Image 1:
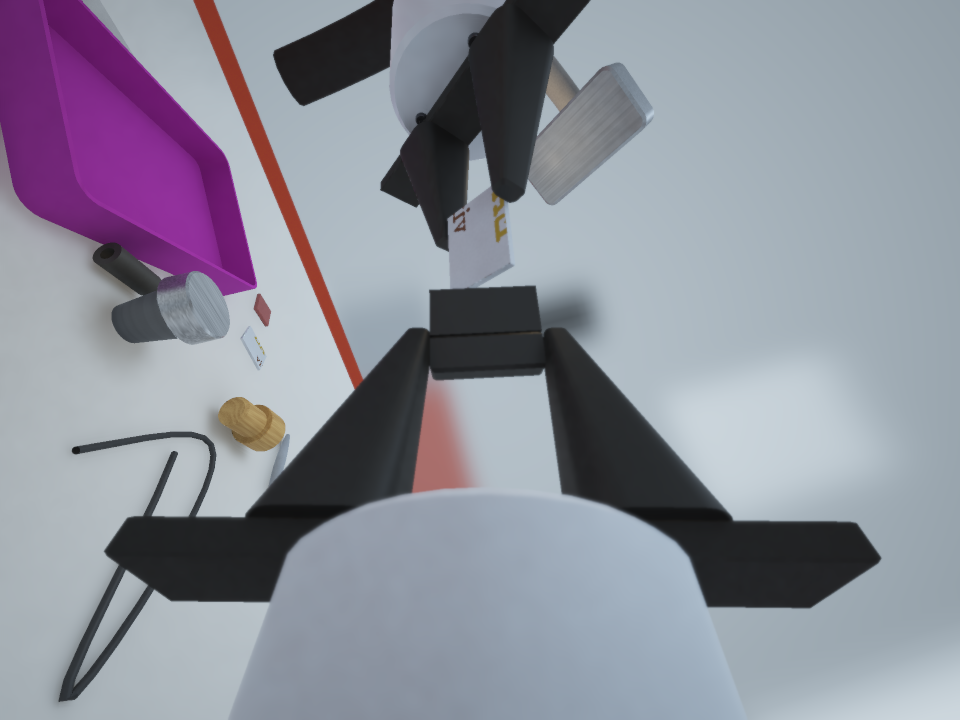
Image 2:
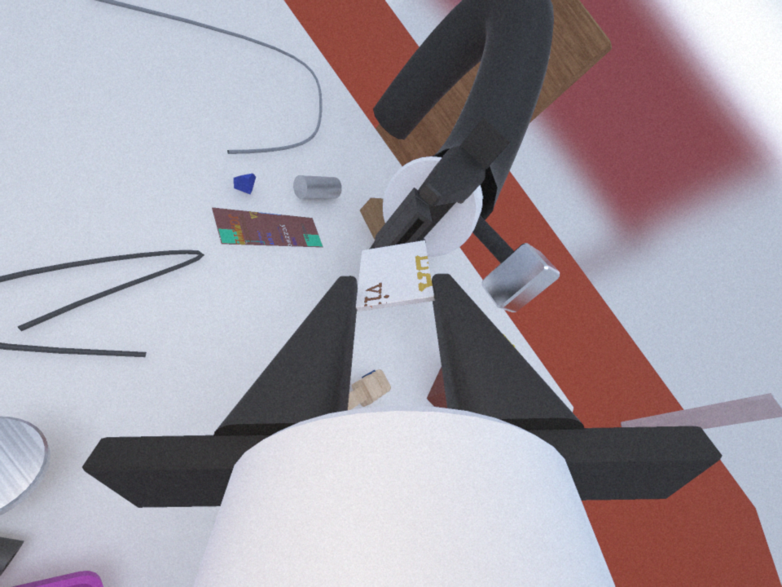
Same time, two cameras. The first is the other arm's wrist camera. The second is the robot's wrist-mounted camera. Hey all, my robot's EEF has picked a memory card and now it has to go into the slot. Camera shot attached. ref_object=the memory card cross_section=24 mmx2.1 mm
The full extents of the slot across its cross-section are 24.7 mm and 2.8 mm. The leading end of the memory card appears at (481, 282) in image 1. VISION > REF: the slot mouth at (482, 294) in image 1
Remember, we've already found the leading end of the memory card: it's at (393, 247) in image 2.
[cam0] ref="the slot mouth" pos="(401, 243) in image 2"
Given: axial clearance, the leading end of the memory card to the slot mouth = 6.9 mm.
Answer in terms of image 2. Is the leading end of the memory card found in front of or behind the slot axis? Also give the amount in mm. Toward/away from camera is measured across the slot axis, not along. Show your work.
Image 2: leading end at (393, 247), slot at (401, 243)
Image 1: leading end at (481, 282), slot at (482, 294)
Let g be the gap along the axis, d the offset away from image 2's camera, and s the offset to the right in image 2
s ≈ -3.2 mm
In image 2 it looks 1.2 mm out along the axis: 0.52 g + 0.85 d + 0.02 s = 1.2
In image 1 it looks 3.5 mm out along the axis: 0.84 g + 0.36 d + 0.4 s = 3.5
Solving: g = 6.8 mm, d = -2.7 mm
Answer: In front, 2.7 mm
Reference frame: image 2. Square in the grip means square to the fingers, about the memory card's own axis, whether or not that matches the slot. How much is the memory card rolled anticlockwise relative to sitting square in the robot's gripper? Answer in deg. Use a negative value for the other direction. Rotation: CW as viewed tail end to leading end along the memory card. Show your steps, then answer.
Across its leading end, its midline runs from (362, 252) to (425, 242)
Square in the fingers, that would run from (361, 248) to (425, 246)
So it's rolled about 9° anticlockwise
Answer: +9
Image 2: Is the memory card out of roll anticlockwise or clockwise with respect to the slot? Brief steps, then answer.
Across its leading end, its midline runs from (362, 252) to (425, 242)
Matched to the slot, that would run from (375, 268) to (413, 224)
So it's rolled about 43° clockwise
Answer: Clockwise
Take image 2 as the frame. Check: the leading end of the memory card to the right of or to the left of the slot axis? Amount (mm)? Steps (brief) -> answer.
Leading end at (393, 247), slot at (401, 243)
Gap along the axis ≈ 6.9 mm
Pushed straight in, it lands at (393, 238)
Its miss has a component of 8.0 px to the left
Scale that way ≈ 2.53 px/mm
Offset = 8.0 / 2.53 = 3.2 mm
Answer: Left, 3.2 mm
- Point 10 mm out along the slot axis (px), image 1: (480, 265)
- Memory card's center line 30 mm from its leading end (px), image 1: (475, 205)
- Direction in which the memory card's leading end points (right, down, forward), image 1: [0.06, 0.91, -0.40]
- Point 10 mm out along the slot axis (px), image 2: (402, 257)
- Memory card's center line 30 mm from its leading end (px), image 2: (394, 299)
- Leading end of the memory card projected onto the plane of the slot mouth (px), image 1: (482, 302)
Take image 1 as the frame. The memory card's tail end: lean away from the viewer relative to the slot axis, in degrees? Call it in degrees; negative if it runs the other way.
0
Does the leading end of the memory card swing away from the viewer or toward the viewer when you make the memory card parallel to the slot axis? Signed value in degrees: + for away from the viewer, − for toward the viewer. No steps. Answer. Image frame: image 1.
0
